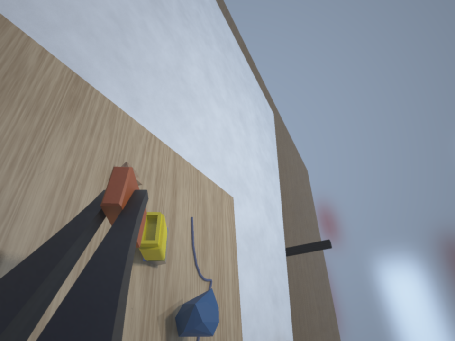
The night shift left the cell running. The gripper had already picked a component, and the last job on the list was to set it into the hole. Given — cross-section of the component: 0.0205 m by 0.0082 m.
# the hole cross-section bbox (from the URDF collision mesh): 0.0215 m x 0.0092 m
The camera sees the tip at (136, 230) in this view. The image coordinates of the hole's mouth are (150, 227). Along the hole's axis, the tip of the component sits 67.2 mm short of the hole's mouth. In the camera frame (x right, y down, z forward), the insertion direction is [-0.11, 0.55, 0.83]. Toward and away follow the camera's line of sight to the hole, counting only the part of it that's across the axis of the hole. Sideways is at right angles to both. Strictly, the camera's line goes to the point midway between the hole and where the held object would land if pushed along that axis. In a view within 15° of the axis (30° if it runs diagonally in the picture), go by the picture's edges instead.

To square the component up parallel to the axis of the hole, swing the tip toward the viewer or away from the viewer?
away
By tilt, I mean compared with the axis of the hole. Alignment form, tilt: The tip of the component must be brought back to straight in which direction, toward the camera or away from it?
The tip must be brought back 5.7° away from the camera.
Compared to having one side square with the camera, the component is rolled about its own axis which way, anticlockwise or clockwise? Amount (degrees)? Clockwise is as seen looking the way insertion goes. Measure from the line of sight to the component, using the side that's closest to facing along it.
clockwise, 30.5°
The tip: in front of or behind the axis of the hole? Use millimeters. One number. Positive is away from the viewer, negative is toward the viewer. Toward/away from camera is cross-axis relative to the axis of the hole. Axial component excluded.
-27.3
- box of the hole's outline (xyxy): [143, 214, 157, 240]
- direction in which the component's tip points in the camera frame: [-0.07, 0.62, 0.78]
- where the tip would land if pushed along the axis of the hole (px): (151, 263)
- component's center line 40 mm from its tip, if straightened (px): (119, 194)
